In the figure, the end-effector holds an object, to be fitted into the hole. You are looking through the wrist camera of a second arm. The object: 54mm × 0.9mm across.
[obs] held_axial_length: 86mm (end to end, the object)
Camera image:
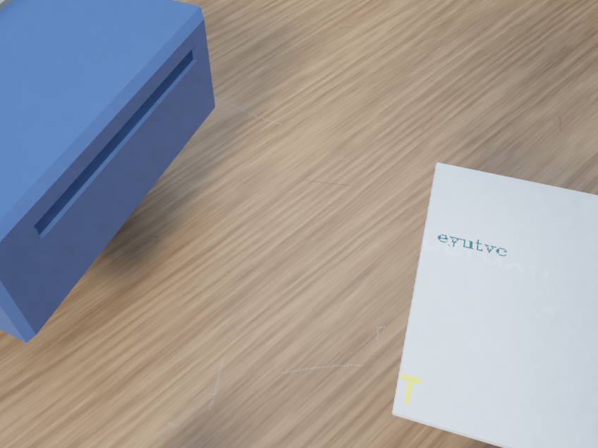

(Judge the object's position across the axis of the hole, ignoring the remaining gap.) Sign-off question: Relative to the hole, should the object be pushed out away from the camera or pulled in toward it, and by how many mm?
In toward the camera, 2 mm
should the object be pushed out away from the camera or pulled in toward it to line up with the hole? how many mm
pulled in toward the camera, 2 mm
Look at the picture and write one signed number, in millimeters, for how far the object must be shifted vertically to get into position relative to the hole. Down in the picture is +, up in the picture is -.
-6 mm
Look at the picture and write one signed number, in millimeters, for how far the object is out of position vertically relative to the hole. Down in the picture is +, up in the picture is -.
+6 mm
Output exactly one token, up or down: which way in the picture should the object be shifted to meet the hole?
up
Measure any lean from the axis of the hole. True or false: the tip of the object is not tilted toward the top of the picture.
True
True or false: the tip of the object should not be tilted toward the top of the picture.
False
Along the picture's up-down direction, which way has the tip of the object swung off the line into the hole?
Downward
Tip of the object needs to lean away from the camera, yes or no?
Yes
